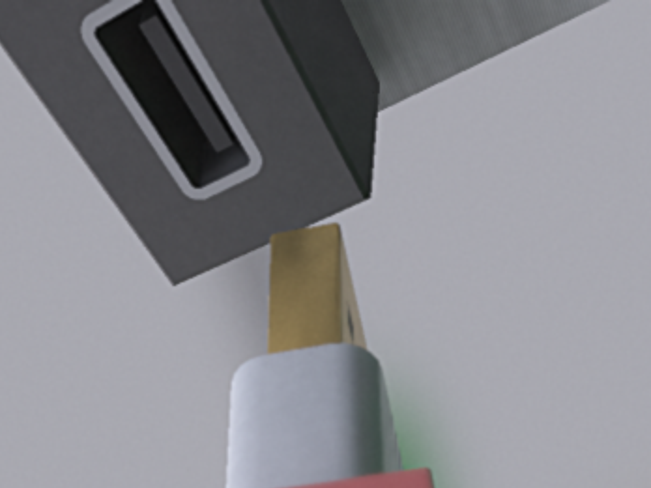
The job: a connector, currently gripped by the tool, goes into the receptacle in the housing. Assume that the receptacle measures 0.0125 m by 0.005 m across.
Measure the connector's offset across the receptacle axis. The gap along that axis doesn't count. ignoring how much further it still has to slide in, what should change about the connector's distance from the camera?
make it closer
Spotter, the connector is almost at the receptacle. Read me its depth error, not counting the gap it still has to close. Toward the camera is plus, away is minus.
-4.5 mm
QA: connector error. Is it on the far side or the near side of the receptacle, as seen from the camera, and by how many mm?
Far side, 4.5 mm
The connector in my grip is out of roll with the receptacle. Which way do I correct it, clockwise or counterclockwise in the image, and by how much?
Counterclockwise, by 16°.
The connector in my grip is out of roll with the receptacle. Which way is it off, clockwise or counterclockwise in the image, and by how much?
Clockwise, by 16°.
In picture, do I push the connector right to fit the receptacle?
No
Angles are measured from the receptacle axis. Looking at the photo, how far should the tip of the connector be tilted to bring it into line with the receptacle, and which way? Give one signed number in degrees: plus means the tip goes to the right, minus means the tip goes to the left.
5°
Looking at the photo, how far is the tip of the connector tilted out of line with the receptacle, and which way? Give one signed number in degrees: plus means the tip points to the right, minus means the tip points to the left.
-5°
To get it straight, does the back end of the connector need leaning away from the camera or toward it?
Toward the camera
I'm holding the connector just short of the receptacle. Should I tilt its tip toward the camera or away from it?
Away from the camera.
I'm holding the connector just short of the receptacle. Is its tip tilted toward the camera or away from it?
Toward the camera.
